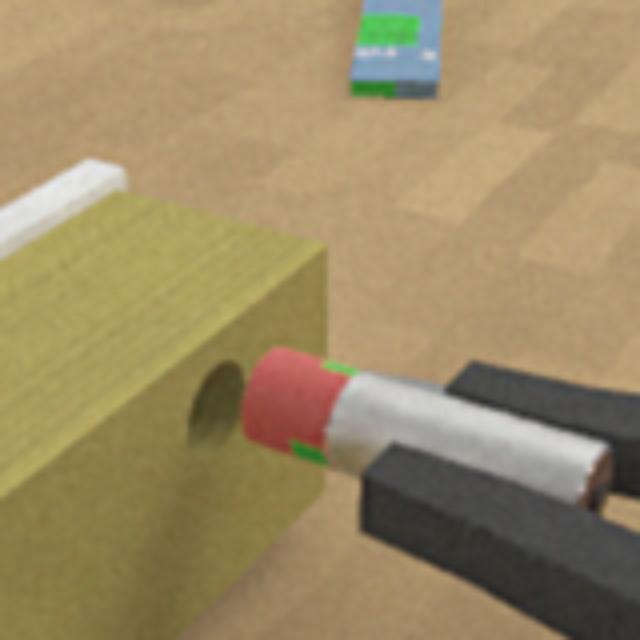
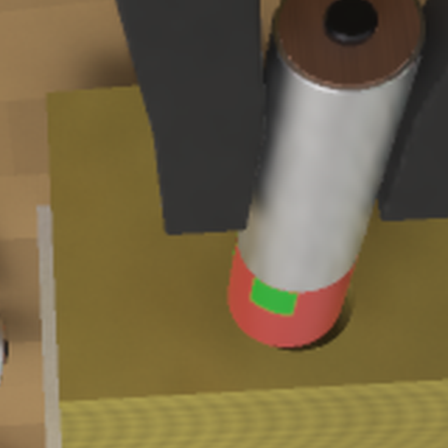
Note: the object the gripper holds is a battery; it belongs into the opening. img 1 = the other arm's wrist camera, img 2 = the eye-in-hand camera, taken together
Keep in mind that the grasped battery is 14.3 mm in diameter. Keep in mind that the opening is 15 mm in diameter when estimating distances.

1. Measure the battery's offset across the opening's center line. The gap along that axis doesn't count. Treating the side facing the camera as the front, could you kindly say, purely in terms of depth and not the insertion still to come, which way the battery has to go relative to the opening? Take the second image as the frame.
Toward the back
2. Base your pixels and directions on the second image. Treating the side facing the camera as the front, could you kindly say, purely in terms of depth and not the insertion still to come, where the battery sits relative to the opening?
In front of it
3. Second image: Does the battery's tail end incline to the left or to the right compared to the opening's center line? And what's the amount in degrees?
0 degrees
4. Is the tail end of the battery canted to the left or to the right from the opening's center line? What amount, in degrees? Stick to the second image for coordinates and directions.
0 degrees
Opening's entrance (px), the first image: (217, 409)
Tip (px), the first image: (266, 394)
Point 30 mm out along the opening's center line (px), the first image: (400, 472)
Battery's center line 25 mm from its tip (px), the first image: (423, 445)
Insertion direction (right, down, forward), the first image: [-0.78, -0.22, 0.59]
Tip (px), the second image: (284, 297)
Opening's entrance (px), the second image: (296, 299)
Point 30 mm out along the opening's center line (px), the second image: (332, 163)
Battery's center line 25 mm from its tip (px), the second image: (312, 182)
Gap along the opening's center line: 7 mm
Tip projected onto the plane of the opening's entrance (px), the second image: (278, 323)
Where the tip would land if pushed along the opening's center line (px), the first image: (226, 381)
